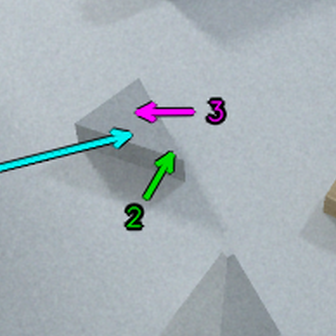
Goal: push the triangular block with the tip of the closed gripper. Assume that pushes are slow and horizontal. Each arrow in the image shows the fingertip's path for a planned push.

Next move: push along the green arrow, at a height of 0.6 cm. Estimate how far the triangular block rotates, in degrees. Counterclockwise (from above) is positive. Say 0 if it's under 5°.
26
